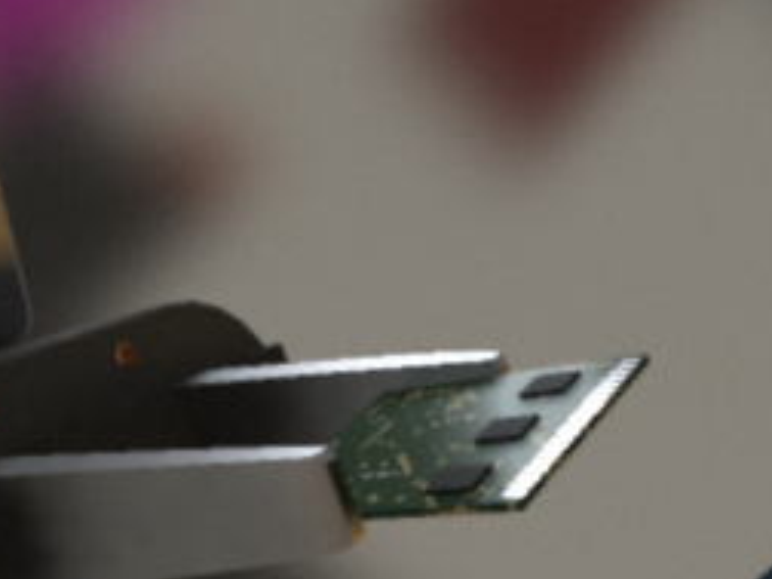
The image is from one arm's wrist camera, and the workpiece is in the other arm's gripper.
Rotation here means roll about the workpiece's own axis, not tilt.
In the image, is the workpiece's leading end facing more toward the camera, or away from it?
Toward
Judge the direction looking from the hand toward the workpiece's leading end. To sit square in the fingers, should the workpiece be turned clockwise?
No
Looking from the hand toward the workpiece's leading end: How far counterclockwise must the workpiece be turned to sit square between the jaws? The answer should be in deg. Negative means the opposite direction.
10
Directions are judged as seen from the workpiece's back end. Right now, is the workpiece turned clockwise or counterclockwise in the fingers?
Clockwise
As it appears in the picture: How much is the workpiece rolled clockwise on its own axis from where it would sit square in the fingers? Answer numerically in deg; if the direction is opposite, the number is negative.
-10
